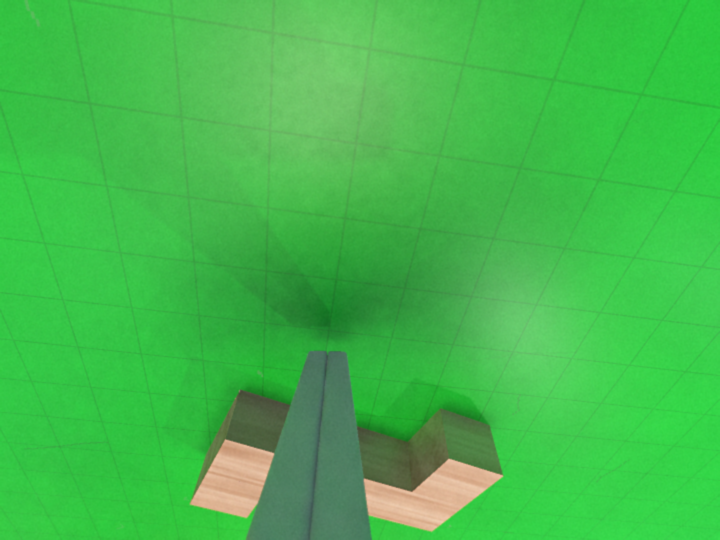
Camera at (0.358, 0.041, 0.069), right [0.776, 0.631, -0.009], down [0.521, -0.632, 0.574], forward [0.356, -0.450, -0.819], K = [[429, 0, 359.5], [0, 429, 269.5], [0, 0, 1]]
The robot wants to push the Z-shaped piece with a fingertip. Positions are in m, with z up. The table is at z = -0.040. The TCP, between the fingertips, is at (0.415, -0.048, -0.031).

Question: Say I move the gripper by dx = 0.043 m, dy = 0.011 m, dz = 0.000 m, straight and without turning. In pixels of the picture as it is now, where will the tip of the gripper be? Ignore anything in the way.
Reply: (443, 394)

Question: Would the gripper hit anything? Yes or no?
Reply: No

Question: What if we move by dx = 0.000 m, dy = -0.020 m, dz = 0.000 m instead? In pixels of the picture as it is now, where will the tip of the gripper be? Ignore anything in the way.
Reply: (293, 388)

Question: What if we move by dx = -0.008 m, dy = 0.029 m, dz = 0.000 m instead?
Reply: (364, 292)

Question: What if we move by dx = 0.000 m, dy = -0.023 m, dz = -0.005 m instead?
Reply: (290, 381)

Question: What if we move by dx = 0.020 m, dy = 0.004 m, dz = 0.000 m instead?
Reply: (379, 377)
